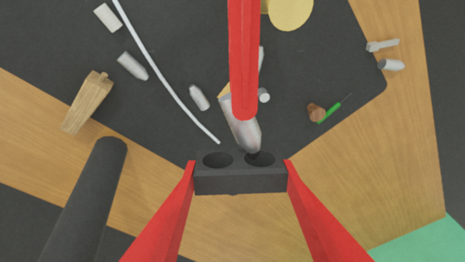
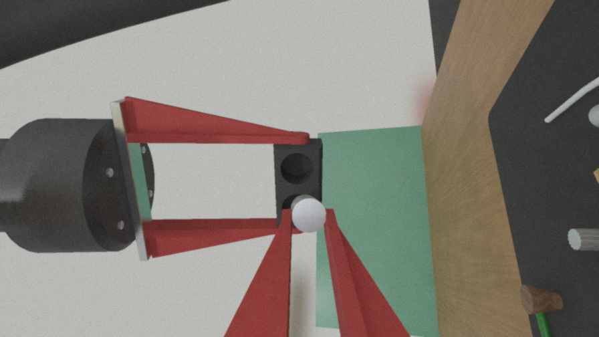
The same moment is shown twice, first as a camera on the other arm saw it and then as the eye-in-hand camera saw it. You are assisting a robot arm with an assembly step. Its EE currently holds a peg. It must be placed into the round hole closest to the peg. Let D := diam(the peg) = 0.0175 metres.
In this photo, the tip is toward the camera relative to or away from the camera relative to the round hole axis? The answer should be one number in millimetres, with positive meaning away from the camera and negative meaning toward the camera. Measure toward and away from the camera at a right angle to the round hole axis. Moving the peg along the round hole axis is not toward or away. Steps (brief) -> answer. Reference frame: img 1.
Img 1: tip at (254, 150), round hole at (259, 158)
Img 2: tip at (304, 206), round hole at (297, 208)
Let g be the gap along the axis, d the offset away from img 1's camera, and s the offset to the right in img 1
s ≈ -3.8 mm
In img 1 it looks 5.4 mm out along the axis: 0.86 g + 0.51 d + 0.01 s = 5.4
In img 2 it looks 4.1 mm across the axis (right is positive): 0.99 d - 0.15 s = 4.1
Solving: g = 4.2 mm, d = 3.6 mm
Answer: 3.6
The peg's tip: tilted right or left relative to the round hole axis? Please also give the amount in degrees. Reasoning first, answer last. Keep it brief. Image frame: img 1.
Tip at (254, 150)
20 mm back along its center line: (243, 124)
If it were straight, that would be at (255, 123)
The difference has a component of 11.5 px left
At about 1.54 px/mm, that's 11.5 / 1.54 = 7.5 mm
Its tail end leans asin(7.5 / 20) = 22° that way, so its tip points right
Answer: 22 degrees right
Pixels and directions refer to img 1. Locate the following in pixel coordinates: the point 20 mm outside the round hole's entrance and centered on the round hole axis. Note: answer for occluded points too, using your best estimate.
(260, 131)
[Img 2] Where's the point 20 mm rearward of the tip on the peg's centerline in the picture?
(306, 210)
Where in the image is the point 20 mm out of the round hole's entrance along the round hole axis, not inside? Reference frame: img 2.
(297, 224)
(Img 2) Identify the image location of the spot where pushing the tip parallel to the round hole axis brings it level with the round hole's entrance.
(303, 204)
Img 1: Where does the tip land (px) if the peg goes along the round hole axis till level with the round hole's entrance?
(254, 155)
